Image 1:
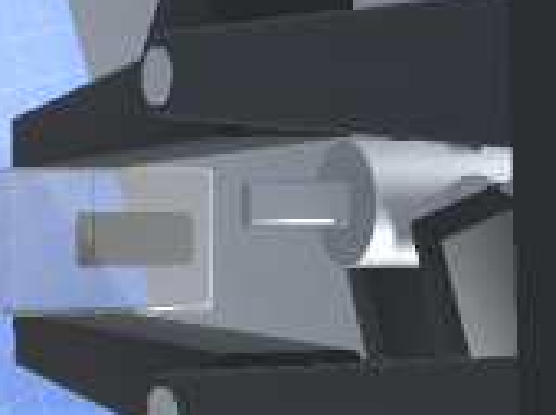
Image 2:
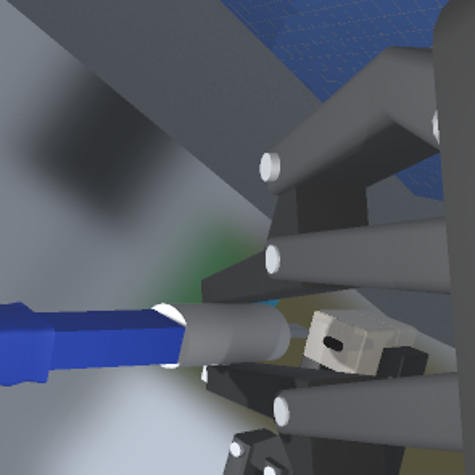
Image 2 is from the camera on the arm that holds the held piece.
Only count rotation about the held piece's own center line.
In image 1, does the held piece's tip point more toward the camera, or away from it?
toward
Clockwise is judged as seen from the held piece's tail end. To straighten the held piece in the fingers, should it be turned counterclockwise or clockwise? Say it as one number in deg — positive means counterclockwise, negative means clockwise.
22.6
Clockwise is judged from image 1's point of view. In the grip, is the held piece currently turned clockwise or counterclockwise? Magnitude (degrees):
counterclockwise, 22.6°
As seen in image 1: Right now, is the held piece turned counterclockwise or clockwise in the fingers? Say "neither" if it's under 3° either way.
counterclockwise
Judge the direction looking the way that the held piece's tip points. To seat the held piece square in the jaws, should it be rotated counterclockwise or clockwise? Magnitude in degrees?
counterclockwise, 22.6°
